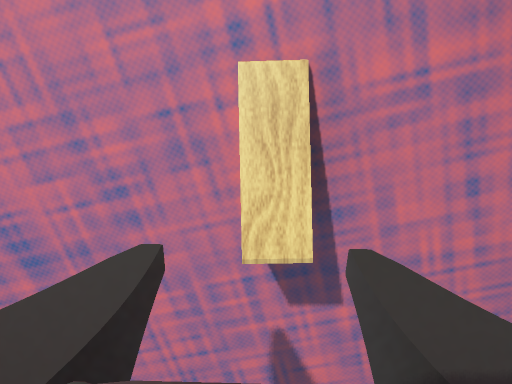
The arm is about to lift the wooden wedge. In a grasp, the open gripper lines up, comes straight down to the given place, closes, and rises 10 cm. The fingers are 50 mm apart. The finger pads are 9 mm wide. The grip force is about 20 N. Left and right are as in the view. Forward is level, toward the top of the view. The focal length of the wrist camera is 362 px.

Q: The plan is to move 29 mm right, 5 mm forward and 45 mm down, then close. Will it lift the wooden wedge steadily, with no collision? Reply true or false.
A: false

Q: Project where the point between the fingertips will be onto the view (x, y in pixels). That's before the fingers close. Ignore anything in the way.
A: [334, 182]
